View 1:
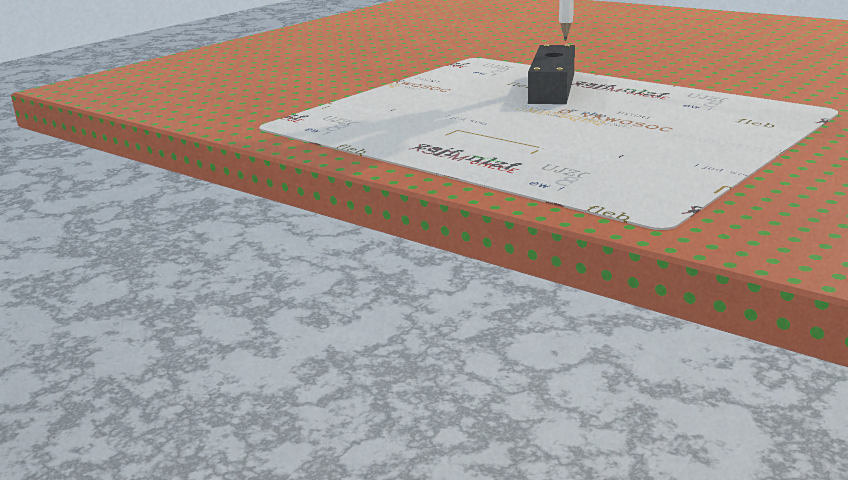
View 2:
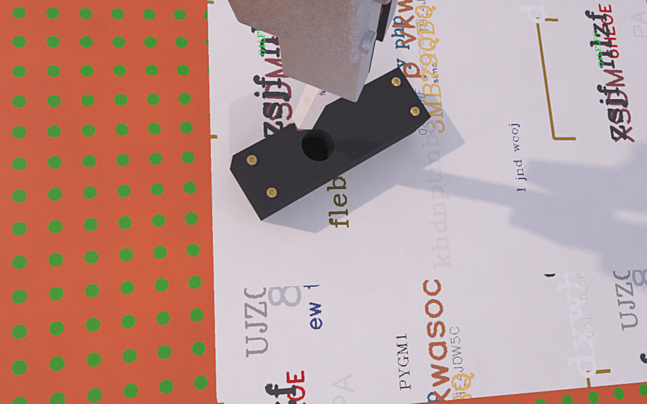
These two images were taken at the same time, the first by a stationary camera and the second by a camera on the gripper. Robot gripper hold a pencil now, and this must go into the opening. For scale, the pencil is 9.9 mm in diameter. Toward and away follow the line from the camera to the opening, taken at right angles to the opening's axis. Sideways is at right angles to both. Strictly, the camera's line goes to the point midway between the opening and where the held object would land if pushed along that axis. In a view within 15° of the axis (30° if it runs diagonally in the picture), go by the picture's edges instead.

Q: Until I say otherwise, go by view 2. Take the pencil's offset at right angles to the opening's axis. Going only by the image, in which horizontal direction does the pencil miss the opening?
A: Leftward
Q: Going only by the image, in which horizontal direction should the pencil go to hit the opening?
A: Rightward
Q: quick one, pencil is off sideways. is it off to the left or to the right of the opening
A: to the left
